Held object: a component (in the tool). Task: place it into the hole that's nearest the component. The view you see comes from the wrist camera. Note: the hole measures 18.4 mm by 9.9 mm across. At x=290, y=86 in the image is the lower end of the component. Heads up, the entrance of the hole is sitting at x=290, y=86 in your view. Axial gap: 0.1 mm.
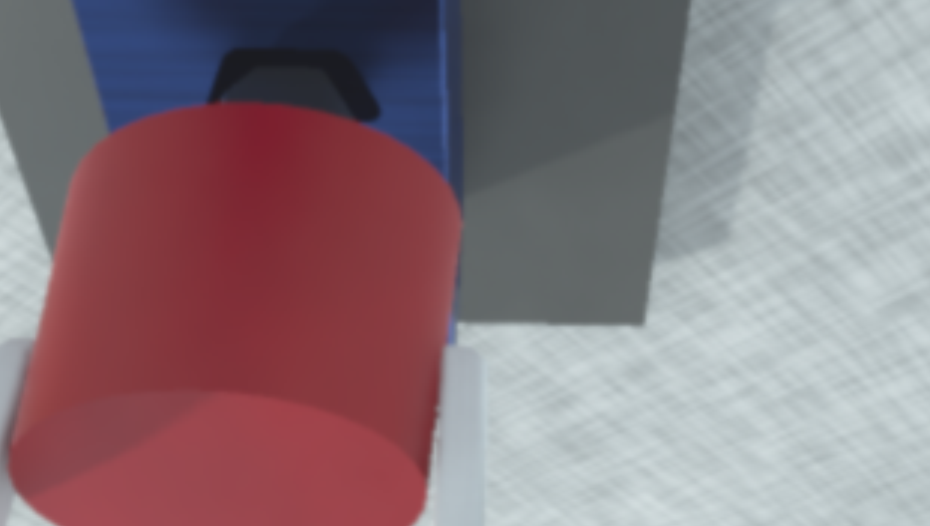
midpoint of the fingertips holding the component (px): x=243, y=357
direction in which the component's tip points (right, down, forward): [0.01, -0.76, 0.65]
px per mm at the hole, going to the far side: 7.3
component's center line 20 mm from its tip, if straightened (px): x=265, y=228
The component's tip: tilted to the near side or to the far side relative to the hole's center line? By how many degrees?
0°
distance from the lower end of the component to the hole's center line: 0.0 mm
